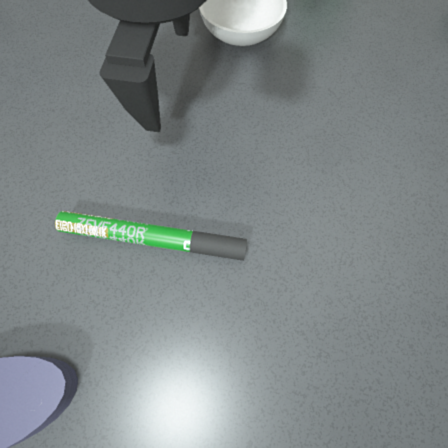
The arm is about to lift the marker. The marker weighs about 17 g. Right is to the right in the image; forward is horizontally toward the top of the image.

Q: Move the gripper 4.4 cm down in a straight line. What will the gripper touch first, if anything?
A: The table
